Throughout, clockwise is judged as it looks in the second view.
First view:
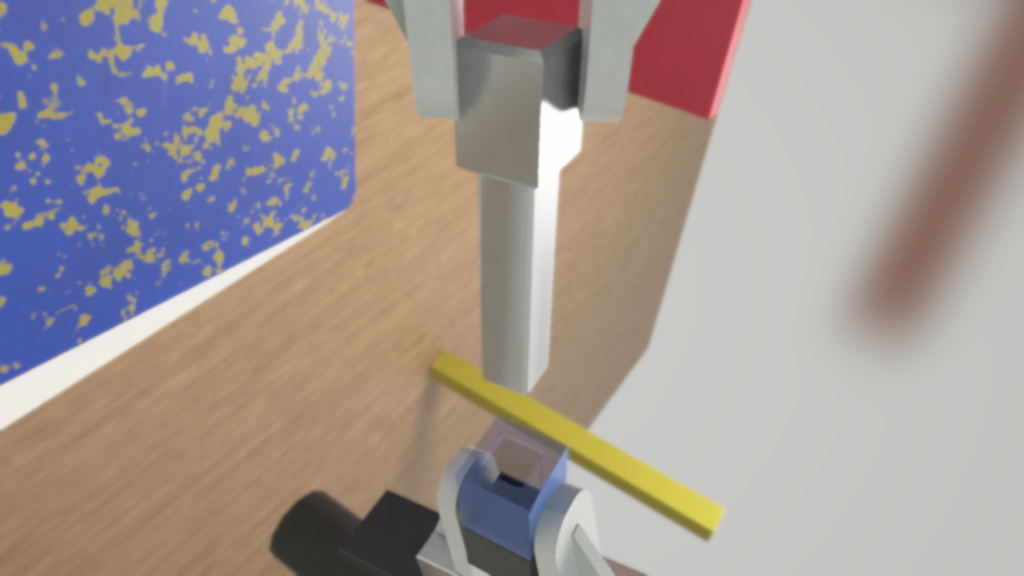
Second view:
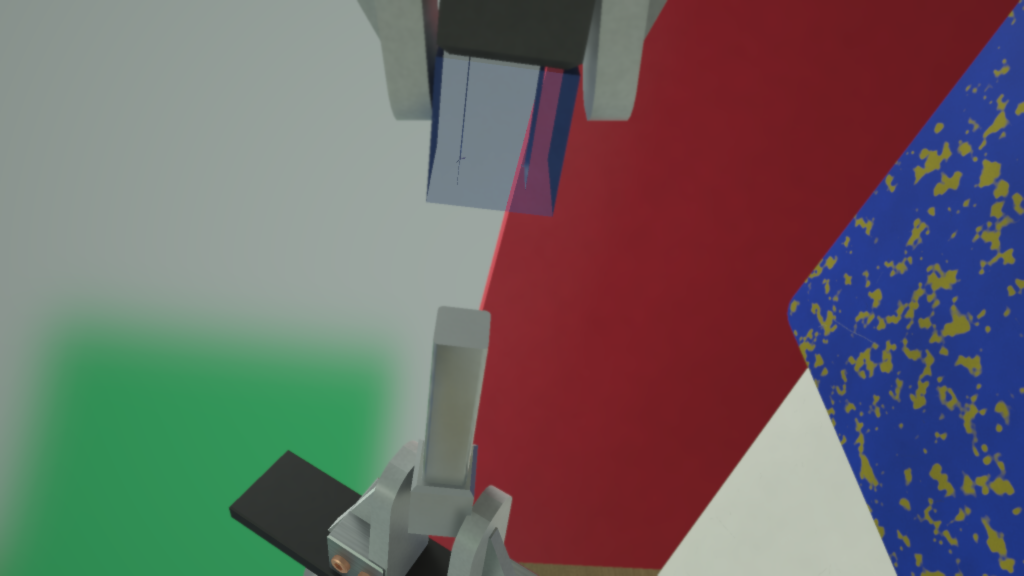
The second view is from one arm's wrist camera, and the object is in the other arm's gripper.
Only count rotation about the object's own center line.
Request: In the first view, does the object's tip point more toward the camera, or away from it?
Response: away
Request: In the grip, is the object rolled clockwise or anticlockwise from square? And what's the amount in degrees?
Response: 28 deg anticlockwise
